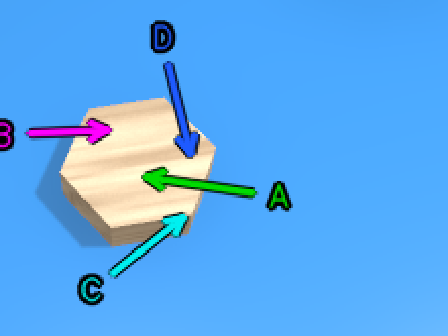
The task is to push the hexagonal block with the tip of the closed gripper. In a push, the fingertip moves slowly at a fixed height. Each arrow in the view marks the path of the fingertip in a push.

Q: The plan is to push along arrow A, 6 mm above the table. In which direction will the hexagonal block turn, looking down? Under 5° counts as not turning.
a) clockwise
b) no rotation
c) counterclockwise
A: b
